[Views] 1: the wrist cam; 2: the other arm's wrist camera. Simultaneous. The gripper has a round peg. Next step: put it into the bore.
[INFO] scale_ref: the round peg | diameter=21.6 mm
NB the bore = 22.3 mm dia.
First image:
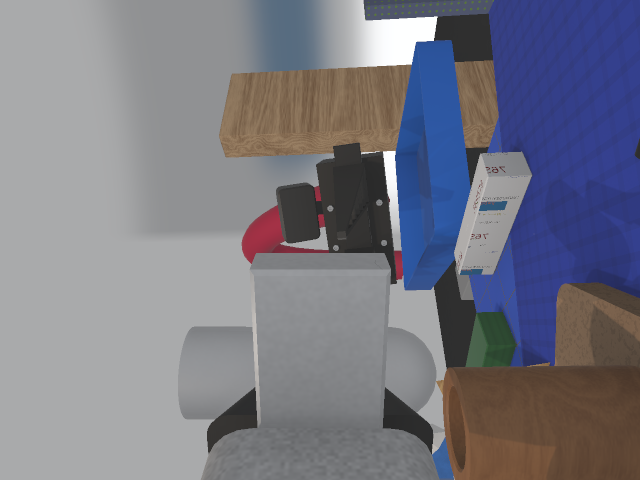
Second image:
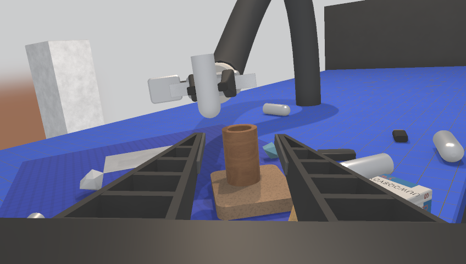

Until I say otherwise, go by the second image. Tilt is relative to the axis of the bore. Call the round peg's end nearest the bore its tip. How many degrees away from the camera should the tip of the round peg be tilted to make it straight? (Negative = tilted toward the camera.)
2.9°
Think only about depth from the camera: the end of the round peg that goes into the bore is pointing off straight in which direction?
Toward the camera
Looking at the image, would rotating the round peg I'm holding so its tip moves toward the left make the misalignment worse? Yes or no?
No
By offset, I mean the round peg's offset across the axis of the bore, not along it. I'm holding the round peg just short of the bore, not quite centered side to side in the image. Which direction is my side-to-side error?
Leftward.
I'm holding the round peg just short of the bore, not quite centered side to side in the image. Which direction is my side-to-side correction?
Rightward.
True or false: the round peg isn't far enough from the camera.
False
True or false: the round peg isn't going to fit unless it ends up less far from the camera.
True
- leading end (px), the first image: [434, 371]
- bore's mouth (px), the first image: [454, 426]
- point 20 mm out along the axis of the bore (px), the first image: [385, 426]
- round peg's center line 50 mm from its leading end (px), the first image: [229, 371]
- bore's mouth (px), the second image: [239, 128]
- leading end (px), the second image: [211, 117]
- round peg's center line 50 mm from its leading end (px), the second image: [203, 65]
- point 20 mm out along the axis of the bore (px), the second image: [237, 106]
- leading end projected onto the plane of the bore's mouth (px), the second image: [212, 126]
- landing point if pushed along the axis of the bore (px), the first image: [472, 371]
